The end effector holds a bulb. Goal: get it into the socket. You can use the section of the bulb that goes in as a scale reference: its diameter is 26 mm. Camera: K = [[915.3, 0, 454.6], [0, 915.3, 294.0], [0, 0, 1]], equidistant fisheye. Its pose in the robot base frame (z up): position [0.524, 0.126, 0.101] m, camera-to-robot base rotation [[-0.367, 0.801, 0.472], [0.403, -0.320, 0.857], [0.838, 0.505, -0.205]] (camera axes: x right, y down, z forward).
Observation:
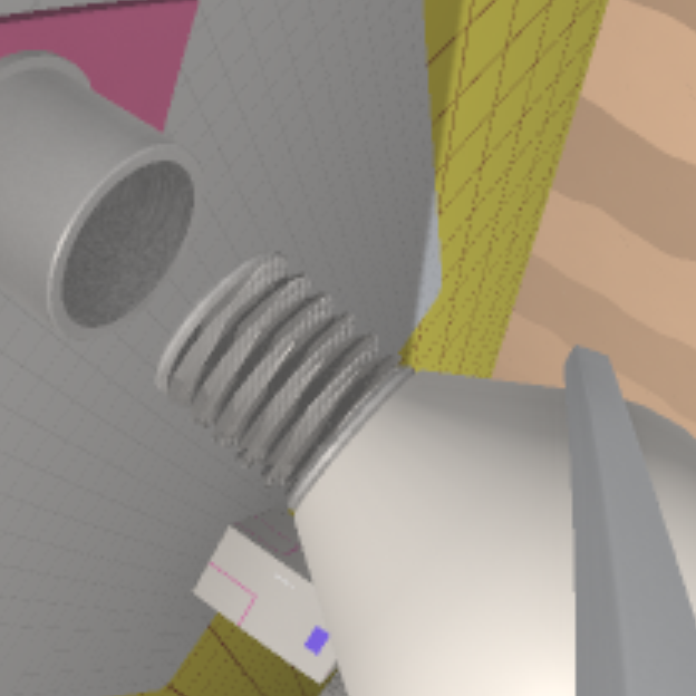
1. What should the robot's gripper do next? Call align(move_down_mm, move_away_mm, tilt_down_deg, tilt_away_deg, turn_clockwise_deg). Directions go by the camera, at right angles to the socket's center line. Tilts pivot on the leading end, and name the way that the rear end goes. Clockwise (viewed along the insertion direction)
align(-1.5, -1.1, -8, -7, 0)
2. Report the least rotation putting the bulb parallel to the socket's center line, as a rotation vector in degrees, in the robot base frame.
[1, -11, 0]
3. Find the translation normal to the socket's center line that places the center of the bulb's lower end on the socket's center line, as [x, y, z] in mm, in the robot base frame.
[-1.8, 0.1, 0.0]
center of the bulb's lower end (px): [216, 318]
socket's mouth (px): [131, 246]
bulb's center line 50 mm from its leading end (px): [496, 560]
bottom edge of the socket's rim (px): [79, 325]
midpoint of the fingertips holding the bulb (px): [491, 517]
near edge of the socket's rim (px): [88, 215]
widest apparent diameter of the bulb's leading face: 170 px
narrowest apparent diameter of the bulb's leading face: 47 px
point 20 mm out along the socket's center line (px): [236, 318]
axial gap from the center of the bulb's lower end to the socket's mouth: 17 mm
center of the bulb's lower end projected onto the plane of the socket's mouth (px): [128, 256]
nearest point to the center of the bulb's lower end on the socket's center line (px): [220, 307]
